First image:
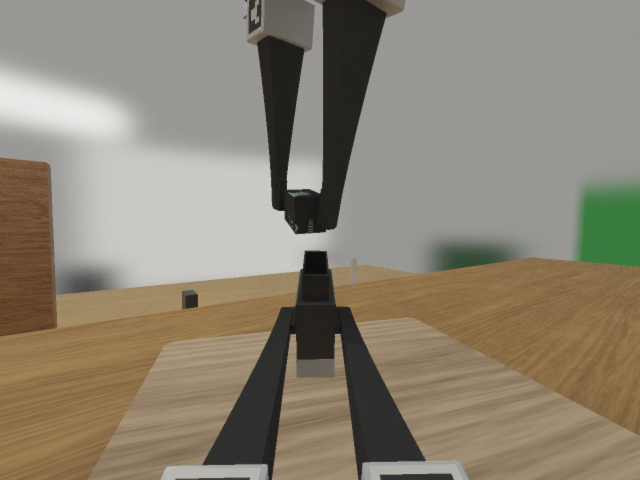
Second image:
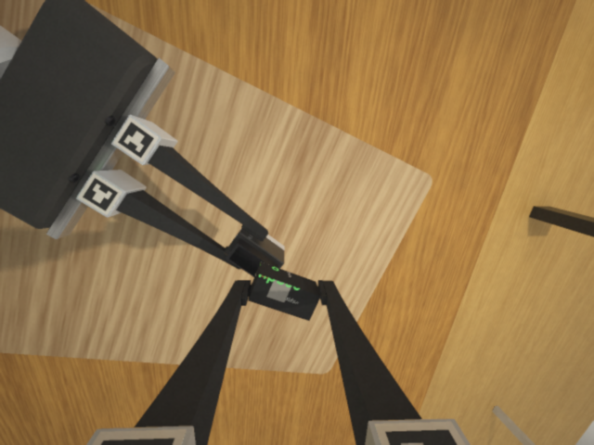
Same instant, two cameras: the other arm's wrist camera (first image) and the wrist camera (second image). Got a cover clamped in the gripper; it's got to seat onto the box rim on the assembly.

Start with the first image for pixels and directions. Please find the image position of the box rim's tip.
(315, 261)
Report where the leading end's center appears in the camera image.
(303, 225)
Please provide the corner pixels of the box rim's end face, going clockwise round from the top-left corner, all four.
(304, 250), (326, 250), (329, 275), (301, 275)
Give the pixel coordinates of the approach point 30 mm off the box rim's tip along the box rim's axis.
(315, 189)
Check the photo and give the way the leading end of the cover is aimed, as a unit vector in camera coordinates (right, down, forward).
[-0.01, 0.96, 0.29]
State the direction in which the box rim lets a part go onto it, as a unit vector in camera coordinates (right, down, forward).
[-0.01, 0.95, 0.32]
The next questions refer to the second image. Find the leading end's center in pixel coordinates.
(283, 283)
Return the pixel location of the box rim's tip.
(252, 264)
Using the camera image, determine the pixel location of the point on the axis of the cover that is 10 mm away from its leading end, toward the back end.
(284, 292)
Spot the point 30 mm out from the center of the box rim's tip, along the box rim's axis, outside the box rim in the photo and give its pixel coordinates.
(243, 290)
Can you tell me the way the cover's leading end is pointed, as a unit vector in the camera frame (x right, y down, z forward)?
[-0.10, -0.22, 0.97]
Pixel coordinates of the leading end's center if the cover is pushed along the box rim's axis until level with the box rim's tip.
(283, 274)
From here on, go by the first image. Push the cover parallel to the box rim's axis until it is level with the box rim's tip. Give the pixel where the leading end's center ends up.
(303, 248)
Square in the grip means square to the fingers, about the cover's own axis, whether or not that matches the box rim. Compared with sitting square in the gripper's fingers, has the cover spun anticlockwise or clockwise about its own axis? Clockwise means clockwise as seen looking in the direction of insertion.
Clockwise
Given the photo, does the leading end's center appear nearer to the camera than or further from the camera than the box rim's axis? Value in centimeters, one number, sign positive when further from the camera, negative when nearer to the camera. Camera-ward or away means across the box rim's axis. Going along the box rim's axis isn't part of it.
1.7
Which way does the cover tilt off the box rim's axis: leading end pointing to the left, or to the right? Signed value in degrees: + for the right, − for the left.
0.1
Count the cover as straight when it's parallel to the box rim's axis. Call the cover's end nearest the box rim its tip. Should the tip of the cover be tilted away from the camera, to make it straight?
Yes
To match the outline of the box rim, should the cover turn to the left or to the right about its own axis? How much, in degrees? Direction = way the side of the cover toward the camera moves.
14.6° left
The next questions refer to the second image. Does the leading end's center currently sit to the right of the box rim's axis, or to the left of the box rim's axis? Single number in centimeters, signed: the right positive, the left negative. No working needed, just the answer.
1.7
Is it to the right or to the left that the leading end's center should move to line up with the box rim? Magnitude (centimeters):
1.7 cm left
